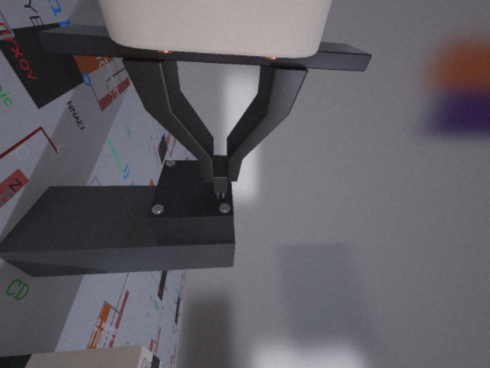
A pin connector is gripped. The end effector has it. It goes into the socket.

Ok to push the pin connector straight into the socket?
Yes. It's lined up and straight, so push it straight in.
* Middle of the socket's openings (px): (220, 190)
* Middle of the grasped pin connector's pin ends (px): (220, 188)
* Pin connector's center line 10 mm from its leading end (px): (220, 177)
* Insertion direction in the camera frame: [-0.07, 0.71, 0.70]
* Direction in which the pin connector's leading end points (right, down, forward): [-0.07, 0.71, 0.70]
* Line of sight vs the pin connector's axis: 45 degrees
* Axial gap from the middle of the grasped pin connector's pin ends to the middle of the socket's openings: 2.1 mm
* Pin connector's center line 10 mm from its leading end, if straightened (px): (220, 177)
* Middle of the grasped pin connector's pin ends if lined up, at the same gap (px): (220, 187)
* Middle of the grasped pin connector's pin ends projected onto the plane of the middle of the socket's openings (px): (220, 190)
